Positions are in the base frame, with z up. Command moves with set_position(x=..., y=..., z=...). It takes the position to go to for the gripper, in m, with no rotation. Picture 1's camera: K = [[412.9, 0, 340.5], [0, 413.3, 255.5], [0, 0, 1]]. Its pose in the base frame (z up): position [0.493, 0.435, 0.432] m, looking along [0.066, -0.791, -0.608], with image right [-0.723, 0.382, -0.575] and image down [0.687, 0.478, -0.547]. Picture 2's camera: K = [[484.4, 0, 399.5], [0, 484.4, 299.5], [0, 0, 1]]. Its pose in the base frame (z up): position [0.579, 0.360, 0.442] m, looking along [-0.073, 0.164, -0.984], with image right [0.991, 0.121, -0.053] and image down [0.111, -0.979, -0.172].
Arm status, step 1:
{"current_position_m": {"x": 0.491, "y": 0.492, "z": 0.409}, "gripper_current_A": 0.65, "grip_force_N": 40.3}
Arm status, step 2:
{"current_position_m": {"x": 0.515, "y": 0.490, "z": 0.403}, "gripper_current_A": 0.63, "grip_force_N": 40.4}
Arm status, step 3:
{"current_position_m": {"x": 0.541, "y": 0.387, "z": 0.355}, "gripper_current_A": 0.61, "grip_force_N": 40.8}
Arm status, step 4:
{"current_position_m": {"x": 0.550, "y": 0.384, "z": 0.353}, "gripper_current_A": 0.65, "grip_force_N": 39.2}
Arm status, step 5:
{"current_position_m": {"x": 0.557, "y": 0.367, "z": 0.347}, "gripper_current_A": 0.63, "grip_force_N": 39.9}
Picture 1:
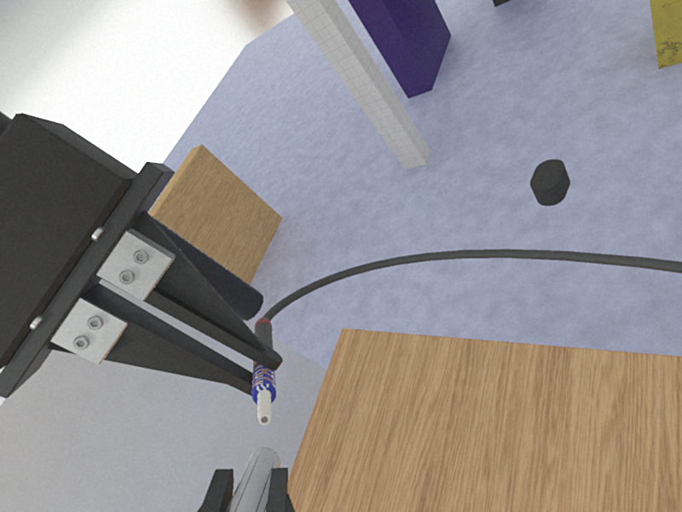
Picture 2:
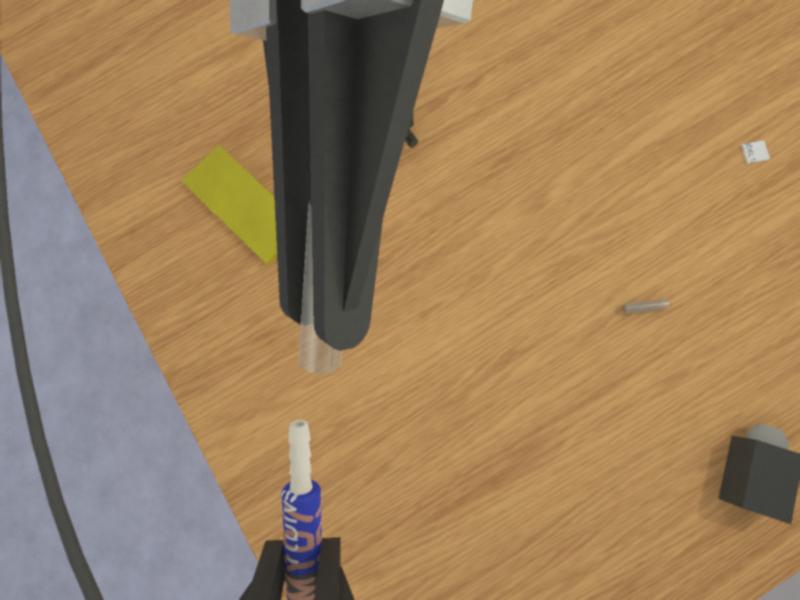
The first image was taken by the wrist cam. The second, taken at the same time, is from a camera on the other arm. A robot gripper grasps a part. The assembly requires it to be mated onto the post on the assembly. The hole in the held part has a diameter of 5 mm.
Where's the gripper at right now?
{"x": 0.557, "y": 0.367, "z": 0.347}

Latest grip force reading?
39.9 N

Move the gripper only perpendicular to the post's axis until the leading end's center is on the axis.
set_position(x=0.553, y=0.365, z=0.350)
